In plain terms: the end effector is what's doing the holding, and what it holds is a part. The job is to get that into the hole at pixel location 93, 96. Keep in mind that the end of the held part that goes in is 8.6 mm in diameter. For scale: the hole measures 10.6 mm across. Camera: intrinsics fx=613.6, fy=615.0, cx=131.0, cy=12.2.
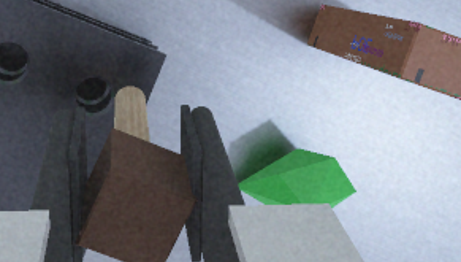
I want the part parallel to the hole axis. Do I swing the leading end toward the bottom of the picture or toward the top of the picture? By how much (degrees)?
down, 9 degrees

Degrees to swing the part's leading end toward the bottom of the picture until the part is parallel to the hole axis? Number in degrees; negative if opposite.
+9

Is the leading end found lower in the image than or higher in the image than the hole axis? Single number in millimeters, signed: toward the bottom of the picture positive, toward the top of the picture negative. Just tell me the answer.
-0.4
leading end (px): (130, 100)
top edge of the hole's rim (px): (93, 78)
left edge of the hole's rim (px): (75, 96)
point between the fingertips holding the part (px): (133, 152)
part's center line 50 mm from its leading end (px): (134, 196)
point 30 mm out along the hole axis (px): (101, 124)
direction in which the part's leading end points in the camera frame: [-0.02, -0.25, 0.97]

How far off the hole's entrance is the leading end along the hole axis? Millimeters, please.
Hard to tell from nearly end-on: roughly 1 to 20 mm. A side view would settle it.
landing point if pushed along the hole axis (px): (126, 93)
